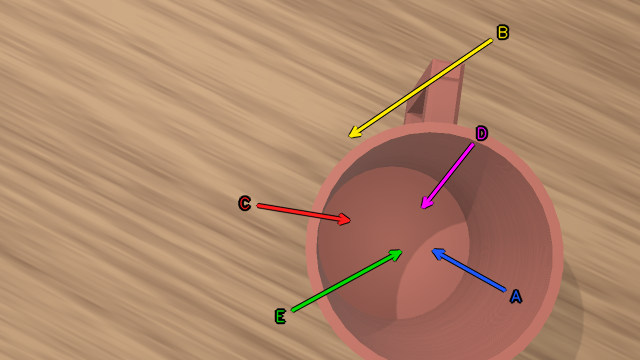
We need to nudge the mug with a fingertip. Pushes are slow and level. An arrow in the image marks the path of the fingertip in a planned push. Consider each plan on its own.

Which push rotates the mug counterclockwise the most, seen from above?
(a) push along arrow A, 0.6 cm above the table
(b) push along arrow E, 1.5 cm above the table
(b)

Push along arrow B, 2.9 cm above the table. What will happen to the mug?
It slides, and turns counterclockwise by about 30° (seen from above).
